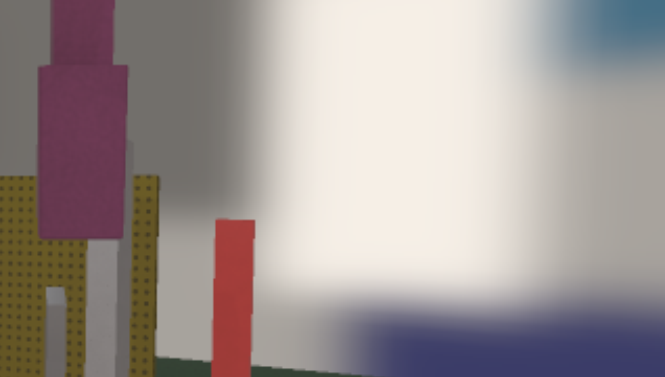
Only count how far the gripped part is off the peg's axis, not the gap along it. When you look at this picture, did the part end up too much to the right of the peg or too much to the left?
right

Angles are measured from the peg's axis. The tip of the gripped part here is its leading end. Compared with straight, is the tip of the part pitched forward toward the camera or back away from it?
The tip is pitched forward toward the camera.

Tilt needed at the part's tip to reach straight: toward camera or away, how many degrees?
Away, 3.5°
